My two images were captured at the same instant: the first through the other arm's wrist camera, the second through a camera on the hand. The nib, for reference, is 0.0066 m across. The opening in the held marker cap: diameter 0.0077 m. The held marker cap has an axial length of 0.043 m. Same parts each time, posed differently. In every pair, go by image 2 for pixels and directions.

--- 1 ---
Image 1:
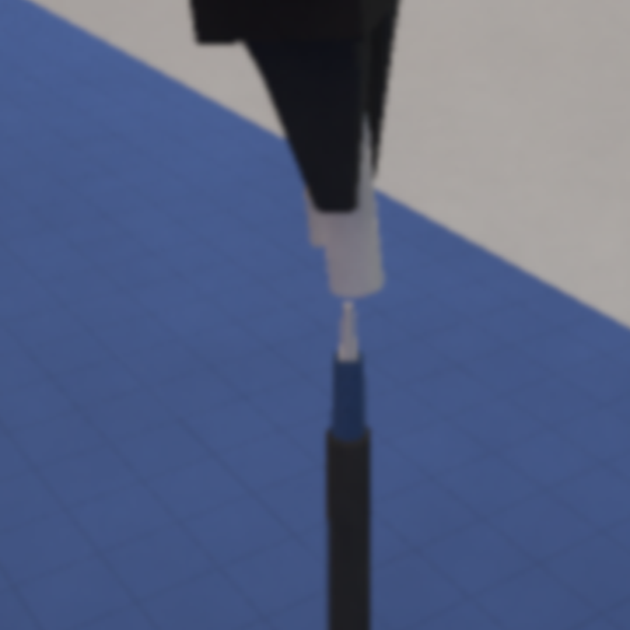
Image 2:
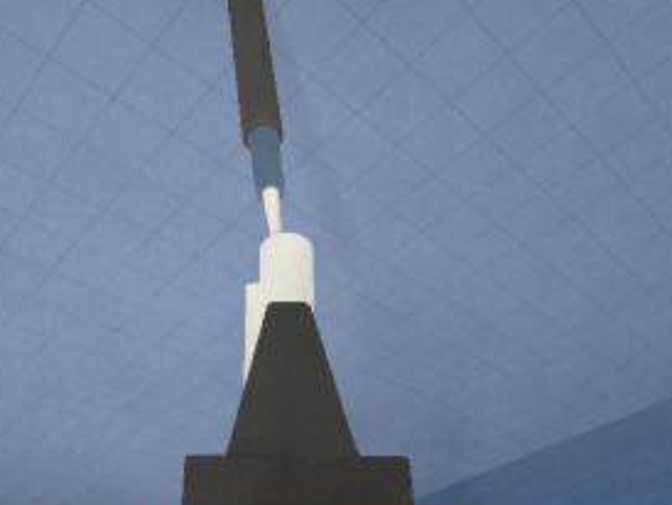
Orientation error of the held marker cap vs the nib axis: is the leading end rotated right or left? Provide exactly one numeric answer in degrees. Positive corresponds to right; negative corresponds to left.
6
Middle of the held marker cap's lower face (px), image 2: (286, 249)
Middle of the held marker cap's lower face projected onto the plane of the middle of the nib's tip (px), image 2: (283, 233)

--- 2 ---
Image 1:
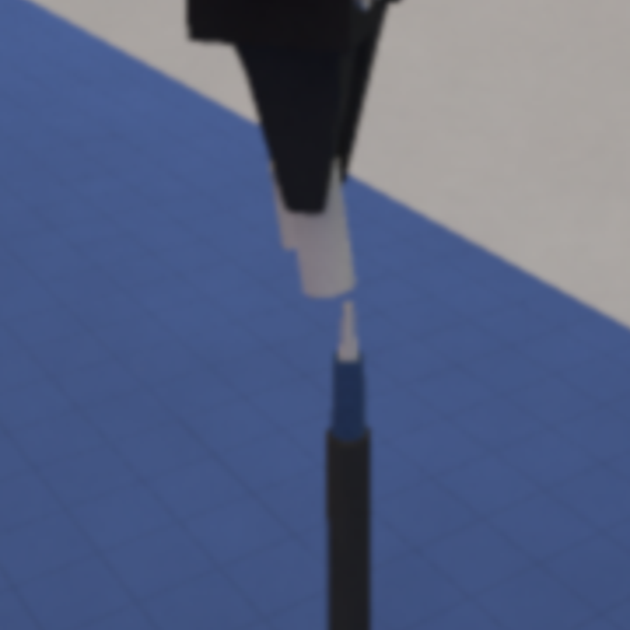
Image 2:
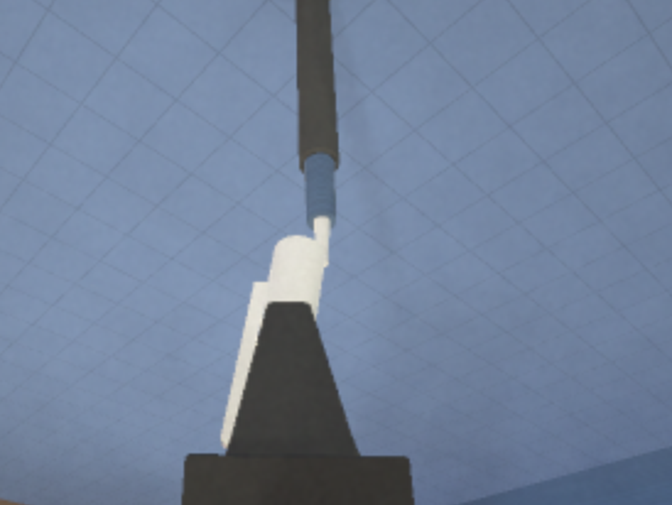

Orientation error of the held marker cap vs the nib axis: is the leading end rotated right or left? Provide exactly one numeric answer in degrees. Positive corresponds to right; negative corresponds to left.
8
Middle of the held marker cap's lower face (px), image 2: (300, 252)
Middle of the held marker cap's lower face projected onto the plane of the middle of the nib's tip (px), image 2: (300, 249)

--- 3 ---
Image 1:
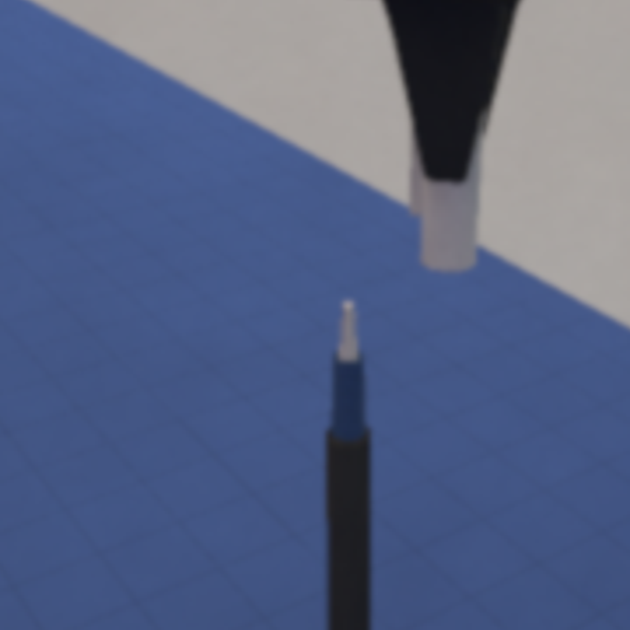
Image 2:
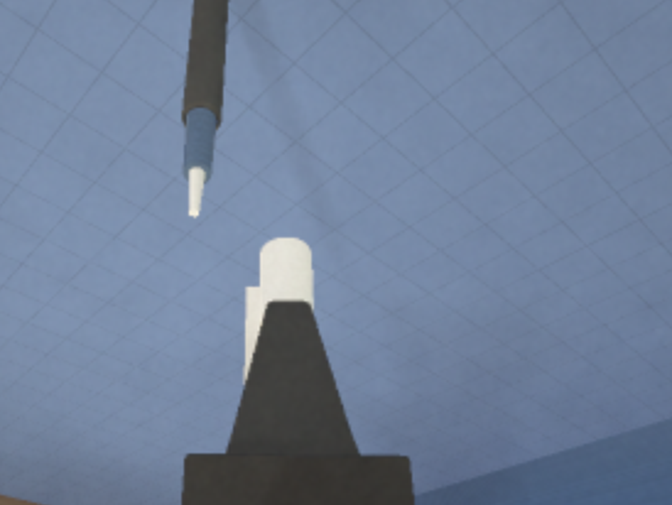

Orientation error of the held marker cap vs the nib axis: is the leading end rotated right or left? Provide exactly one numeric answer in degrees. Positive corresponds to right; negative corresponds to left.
0
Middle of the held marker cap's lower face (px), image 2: (285, 254)
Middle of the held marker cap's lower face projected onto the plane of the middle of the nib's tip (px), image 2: (285, 212)

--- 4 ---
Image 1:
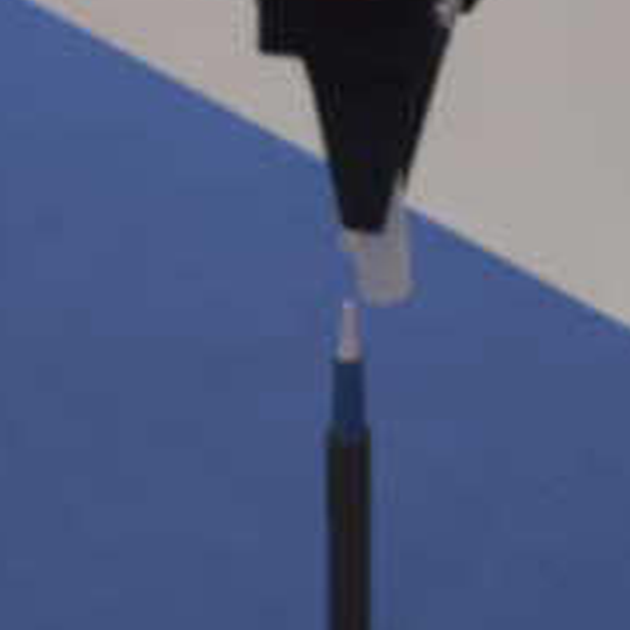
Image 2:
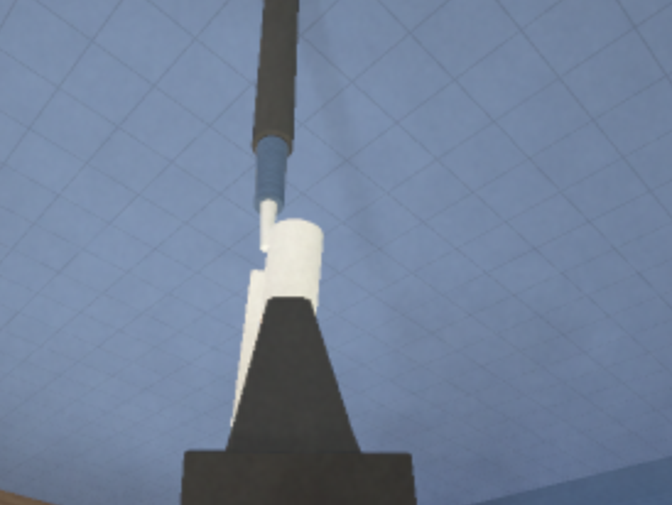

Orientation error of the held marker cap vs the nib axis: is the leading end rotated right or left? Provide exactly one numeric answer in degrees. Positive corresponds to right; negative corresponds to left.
3
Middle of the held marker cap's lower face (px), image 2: (296, 233)
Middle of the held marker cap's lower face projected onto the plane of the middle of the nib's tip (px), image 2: (296, 229)
